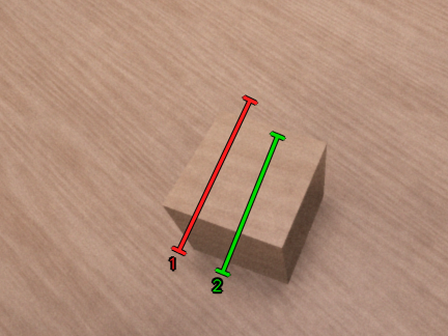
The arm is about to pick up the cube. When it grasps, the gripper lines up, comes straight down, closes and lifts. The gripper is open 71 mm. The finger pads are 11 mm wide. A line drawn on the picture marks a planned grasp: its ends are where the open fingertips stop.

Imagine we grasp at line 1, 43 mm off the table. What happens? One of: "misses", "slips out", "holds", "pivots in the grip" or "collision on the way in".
holds
